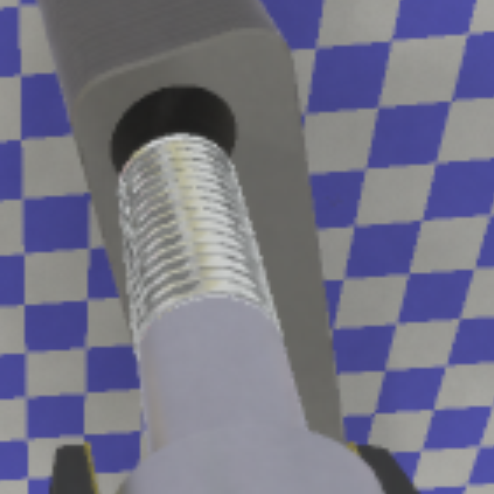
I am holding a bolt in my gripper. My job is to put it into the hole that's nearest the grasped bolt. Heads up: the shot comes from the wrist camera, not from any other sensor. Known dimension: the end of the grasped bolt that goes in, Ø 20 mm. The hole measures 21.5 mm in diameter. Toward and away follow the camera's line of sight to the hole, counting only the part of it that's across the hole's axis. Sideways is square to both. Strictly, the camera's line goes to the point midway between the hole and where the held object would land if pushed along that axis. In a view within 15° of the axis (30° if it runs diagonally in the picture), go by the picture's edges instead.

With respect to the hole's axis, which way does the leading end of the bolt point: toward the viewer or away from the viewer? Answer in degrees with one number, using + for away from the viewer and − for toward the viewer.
5
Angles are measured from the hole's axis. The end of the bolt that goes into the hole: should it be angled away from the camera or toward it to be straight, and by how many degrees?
Toward the camera, 5°
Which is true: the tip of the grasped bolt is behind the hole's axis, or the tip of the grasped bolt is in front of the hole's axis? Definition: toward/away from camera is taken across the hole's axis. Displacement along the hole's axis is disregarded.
behind
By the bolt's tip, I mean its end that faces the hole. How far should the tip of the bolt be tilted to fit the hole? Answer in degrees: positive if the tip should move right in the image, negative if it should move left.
-4°
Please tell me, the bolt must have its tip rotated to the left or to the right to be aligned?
To the left.
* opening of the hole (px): [172, 142]
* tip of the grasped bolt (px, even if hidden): [175, 183]
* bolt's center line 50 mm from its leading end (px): [210, 359]
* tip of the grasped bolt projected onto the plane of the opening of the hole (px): [168, 164]
